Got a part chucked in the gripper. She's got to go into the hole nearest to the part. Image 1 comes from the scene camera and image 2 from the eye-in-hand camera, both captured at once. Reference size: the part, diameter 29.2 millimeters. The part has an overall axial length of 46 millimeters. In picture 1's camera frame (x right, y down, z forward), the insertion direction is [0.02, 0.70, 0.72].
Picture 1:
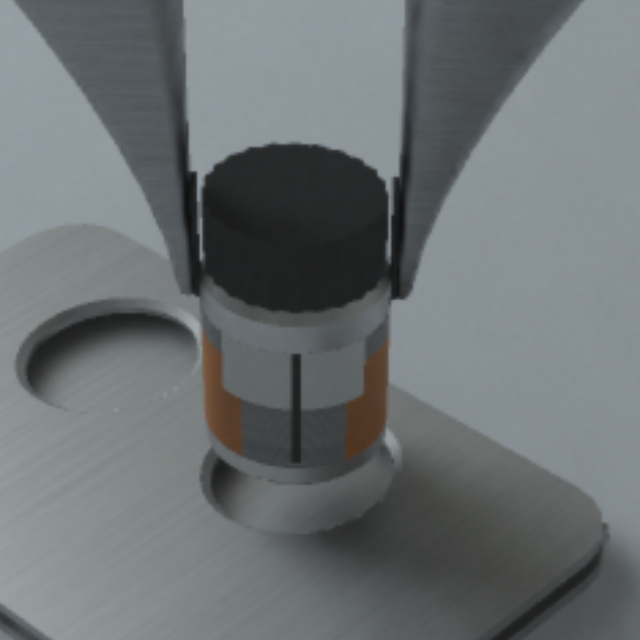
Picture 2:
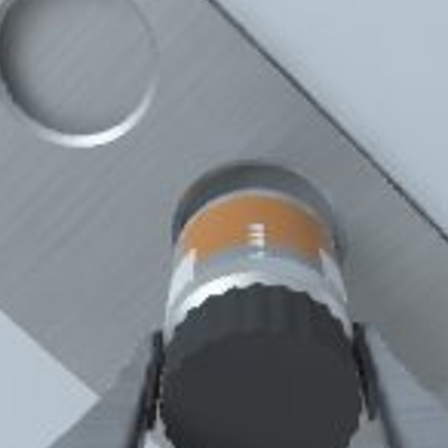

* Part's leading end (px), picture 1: (296, 435)
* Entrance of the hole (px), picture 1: (301, 467)
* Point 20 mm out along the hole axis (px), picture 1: (286, 370)
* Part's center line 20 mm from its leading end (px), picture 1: (295, 335)
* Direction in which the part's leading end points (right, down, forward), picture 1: [-0.09, 0.70, 0.71]
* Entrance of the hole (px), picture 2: (258, 240)
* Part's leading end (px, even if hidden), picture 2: (254, 258)
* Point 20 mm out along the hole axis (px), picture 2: (247, 292)
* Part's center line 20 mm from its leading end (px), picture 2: (257, 314)
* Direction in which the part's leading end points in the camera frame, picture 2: [0.03, -0.32, 0.95]
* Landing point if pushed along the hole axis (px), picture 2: (258, 241)
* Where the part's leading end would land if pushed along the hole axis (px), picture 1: (301, 467)
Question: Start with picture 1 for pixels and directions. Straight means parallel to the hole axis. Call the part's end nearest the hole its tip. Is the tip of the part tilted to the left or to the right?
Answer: The tip is tilted to the left.
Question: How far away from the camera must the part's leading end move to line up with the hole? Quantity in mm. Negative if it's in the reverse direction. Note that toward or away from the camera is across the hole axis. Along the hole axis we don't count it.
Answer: 0.1
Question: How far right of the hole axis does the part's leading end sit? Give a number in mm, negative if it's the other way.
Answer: -0.1
